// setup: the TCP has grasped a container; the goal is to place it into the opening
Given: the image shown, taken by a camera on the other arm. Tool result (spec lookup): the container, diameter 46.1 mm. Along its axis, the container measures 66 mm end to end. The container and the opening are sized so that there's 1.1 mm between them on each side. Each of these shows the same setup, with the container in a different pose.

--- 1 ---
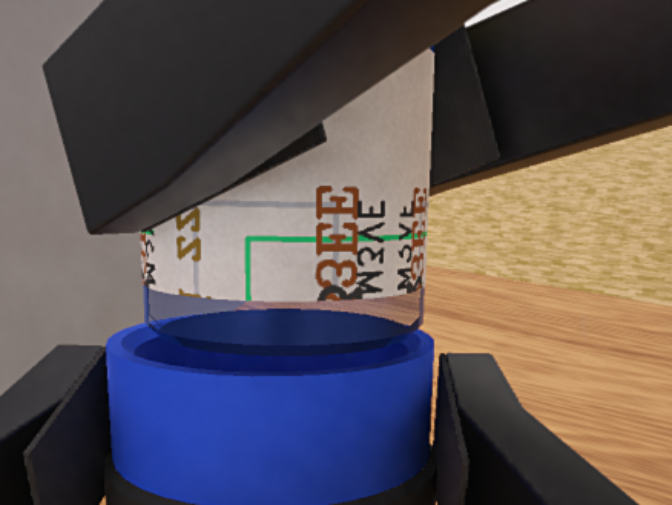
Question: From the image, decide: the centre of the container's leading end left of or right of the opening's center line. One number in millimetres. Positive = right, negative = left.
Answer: 2.1

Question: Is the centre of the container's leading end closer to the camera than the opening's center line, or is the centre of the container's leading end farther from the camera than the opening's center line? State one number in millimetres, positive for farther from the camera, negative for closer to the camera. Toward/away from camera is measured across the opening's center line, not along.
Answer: -7.2

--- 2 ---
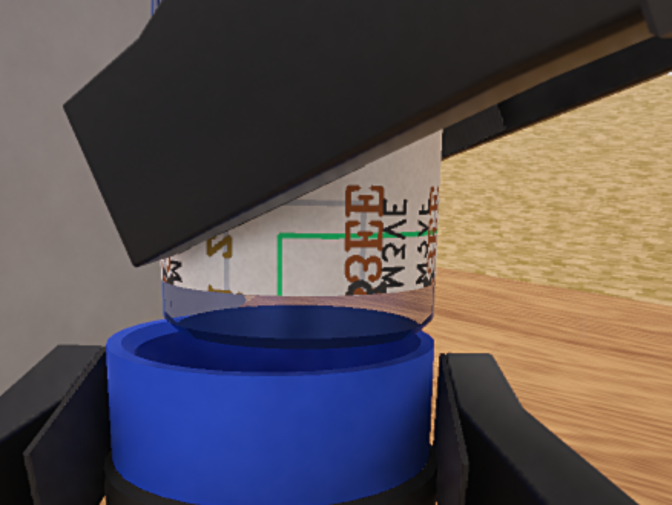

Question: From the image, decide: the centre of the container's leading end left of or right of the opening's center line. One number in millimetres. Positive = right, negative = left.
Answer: 4.6

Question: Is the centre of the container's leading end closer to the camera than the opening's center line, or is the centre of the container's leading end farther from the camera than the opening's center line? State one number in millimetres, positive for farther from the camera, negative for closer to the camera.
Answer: -3.4

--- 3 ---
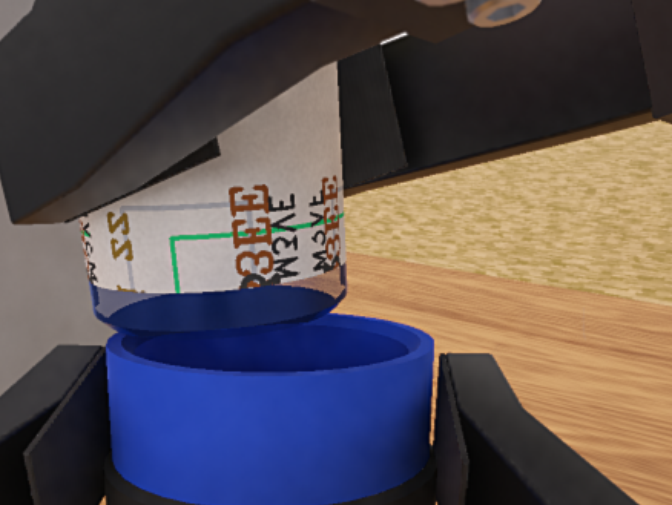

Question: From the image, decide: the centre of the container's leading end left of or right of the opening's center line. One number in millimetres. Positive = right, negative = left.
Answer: -8.9

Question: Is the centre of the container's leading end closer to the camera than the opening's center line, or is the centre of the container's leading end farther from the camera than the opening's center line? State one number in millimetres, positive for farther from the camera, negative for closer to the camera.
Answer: 8.1

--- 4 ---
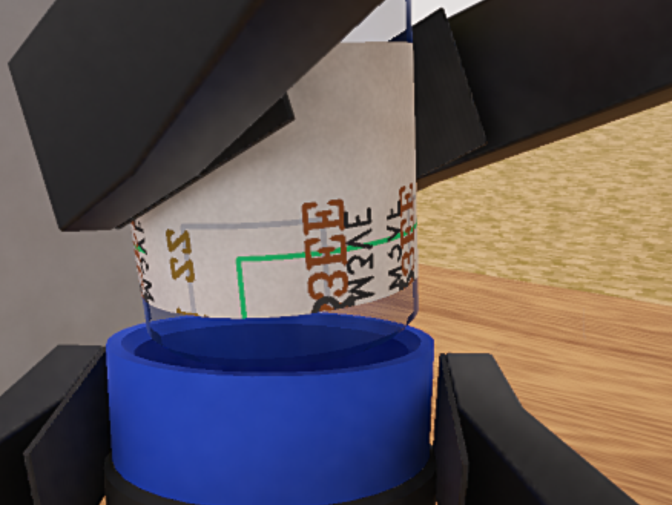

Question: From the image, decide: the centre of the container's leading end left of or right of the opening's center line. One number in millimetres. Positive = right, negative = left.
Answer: 2.0

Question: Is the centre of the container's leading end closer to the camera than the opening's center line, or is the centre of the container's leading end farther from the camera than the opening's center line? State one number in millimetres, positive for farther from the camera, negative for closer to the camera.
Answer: -3.9

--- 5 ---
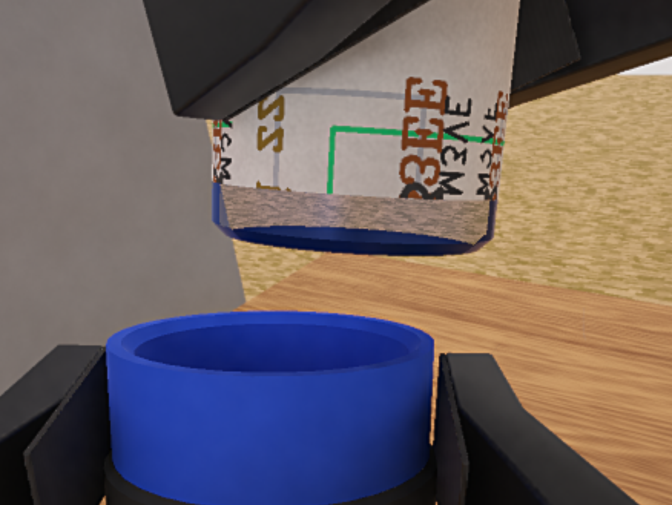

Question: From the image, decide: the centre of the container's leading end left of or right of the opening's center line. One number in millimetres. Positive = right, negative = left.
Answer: 13.4

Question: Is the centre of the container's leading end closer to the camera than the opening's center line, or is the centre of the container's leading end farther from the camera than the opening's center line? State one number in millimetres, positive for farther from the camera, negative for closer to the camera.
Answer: -5.9

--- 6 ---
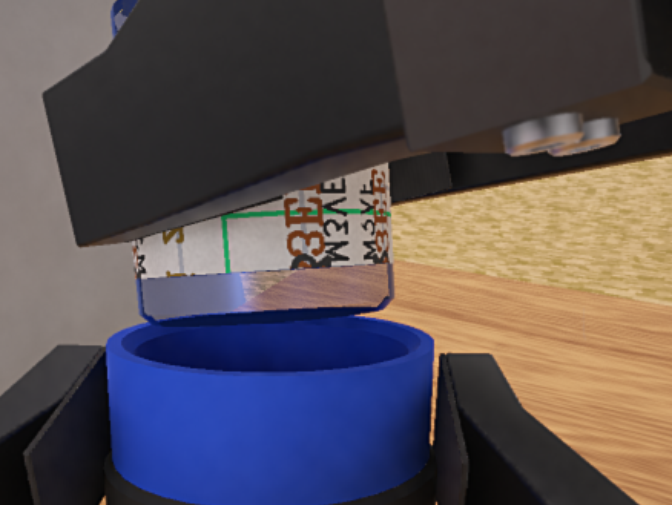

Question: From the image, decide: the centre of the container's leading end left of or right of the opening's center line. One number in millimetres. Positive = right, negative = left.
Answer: -0.7

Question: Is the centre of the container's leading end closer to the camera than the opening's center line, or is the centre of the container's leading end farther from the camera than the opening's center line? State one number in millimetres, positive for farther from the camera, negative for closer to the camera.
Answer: 4.3

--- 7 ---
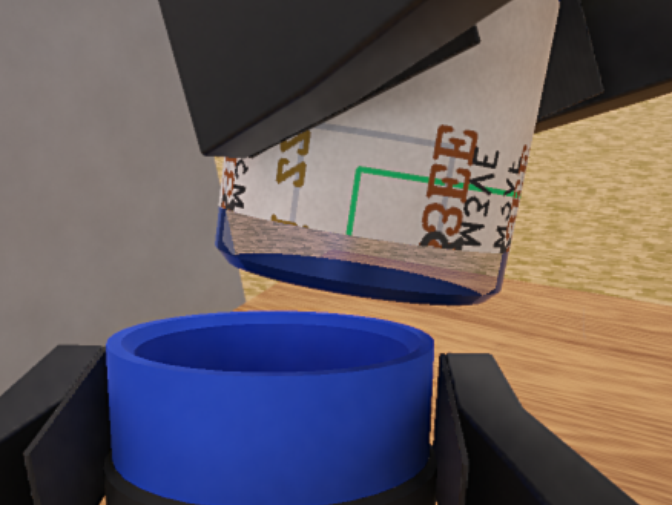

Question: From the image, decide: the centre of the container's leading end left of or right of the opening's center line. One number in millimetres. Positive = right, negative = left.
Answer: 14.0

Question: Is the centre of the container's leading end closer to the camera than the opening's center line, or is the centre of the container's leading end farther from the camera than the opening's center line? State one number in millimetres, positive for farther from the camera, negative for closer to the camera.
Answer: -10.5

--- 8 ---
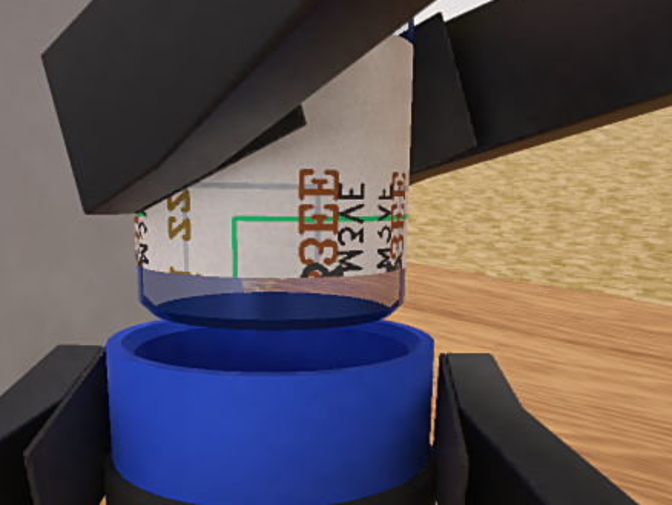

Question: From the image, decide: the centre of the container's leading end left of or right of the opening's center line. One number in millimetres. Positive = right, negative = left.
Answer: 0.0

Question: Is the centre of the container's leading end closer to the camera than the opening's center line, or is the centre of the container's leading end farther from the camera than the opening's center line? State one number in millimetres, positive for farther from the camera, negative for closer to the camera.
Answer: 0.0
